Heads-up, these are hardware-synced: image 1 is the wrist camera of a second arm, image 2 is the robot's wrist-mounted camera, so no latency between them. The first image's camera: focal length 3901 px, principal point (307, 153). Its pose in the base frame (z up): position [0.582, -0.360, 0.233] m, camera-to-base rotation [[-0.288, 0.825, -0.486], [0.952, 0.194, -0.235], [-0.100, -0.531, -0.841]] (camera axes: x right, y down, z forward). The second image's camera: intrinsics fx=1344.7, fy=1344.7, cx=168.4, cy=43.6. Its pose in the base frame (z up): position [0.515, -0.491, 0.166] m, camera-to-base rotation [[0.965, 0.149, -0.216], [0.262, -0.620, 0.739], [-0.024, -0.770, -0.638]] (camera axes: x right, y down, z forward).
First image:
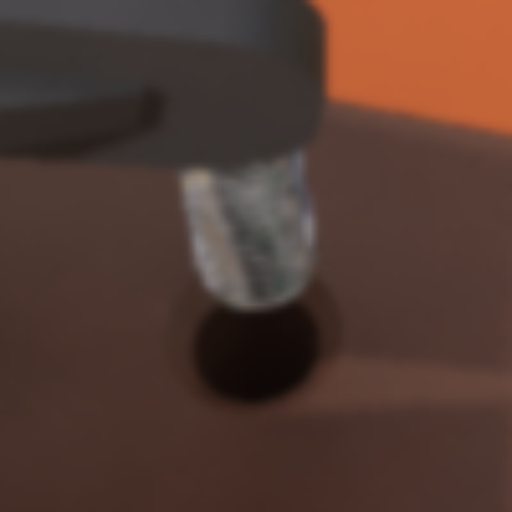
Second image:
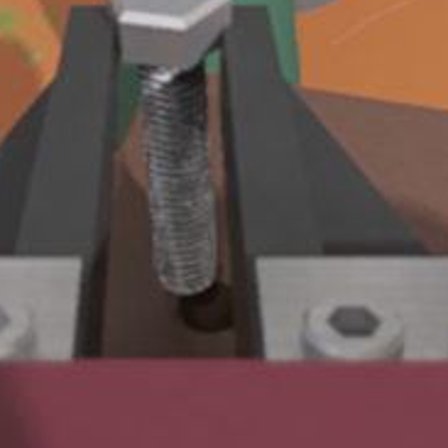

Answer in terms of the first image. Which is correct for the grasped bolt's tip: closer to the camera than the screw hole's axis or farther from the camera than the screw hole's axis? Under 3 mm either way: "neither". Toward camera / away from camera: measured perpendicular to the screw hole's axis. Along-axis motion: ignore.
neither

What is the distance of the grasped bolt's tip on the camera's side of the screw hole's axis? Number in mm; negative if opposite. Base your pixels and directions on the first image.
-2.2
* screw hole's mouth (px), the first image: (253, 334)
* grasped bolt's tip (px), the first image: (257, 261)
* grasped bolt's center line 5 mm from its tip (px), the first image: (248, 207)
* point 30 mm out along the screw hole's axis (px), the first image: (178, 1)
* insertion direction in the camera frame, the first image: [0.10, 0.53, 0.84]
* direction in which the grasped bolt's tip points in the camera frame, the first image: [0.08, 0.56, 0.83]
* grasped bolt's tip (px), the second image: (186, 272)
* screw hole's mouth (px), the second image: (210, 298)
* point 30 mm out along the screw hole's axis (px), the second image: (208, 69)
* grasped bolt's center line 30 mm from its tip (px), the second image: (169, 31)
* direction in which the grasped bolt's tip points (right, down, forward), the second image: [0.05, 0.78, 0.62]
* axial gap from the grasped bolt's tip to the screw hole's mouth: 3.3 mm
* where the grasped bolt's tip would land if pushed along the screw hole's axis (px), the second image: (186, 294)
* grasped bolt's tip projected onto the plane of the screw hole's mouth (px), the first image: (264, 294)

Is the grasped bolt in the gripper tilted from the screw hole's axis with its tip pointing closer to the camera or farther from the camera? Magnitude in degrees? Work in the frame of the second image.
closer, 1°

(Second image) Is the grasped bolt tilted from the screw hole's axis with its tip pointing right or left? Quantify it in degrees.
right, 2°

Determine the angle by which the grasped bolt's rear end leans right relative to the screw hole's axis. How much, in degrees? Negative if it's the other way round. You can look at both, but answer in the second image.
-2
